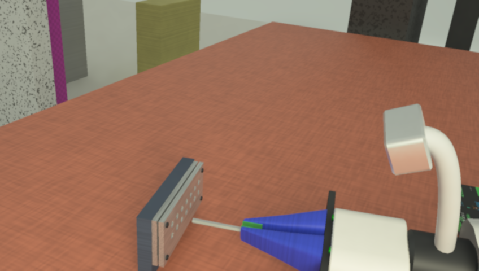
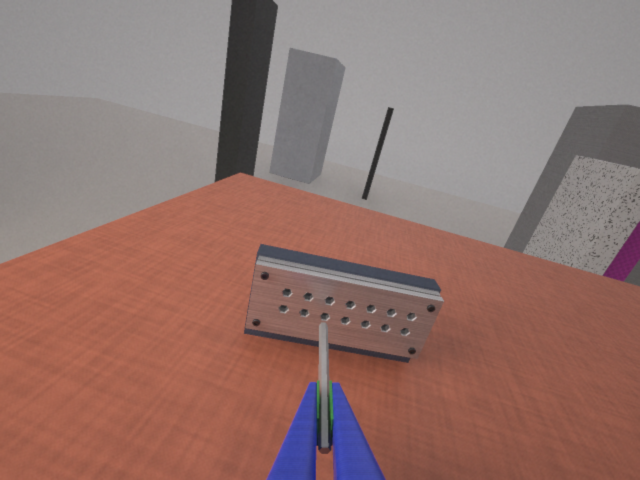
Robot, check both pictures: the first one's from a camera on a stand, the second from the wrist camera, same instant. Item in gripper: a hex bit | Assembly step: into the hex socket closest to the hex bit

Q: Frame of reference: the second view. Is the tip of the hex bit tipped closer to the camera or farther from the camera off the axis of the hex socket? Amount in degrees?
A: 0°
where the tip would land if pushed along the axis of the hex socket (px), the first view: (181, 218)
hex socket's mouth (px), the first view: (182, 219)
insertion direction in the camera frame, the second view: [0.00, -0.41, 0.91]
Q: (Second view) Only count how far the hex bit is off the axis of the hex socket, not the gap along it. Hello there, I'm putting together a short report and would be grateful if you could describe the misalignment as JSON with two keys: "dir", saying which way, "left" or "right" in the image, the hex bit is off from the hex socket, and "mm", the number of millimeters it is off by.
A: {"dir": "left", "mm": 1}
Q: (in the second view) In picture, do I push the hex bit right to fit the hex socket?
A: Yes
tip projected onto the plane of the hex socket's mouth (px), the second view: (323, 313)
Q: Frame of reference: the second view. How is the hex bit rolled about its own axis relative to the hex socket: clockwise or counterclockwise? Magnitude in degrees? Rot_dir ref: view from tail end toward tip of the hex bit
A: Unclear from this view: probably between 14° clockwise and 22° counterclockwise. A closer look or another angle would help.
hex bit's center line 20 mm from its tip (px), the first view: (215, 224)
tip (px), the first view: (192, 220)
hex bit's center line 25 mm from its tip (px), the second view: (323, 362)
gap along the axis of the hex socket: 10 mm
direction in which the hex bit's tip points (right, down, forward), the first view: [-0.97, -0.15, 0.18]
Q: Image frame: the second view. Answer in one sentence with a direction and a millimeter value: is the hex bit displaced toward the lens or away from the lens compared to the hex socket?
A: It is displaced 2 mm toward the lens.
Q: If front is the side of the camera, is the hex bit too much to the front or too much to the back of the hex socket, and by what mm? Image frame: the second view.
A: Too much to the front, 2 mm.
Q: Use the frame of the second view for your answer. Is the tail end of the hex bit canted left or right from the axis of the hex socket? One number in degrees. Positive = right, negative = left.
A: 0
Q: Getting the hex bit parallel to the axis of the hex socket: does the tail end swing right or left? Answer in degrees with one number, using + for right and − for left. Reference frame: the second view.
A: 0
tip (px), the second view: (323, 325)
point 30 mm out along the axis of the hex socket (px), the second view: (325, 357)
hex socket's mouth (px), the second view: (324, 316)
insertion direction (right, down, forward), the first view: [-0.97, -0.15, 0.18]
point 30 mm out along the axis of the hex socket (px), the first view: (216, 225)
